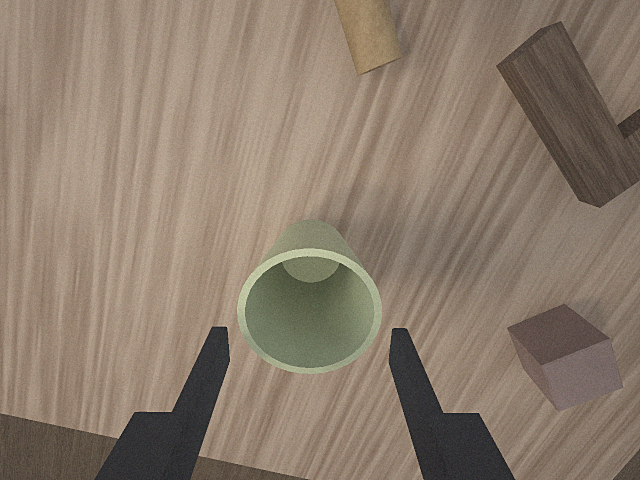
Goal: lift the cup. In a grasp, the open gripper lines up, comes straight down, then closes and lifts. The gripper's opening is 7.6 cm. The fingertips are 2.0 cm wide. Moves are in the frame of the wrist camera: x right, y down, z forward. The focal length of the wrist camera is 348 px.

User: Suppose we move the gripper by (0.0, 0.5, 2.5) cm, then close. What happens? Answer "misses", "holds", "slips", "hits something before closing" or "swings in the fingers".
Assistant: slips

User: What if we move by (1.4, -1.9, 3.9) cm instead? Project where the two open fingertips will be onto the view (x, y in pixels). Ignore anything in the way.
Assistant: (271, 290) and (400, 292)

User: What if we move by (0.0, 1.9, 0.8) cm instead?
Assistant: (234, 376) and (386, 377)
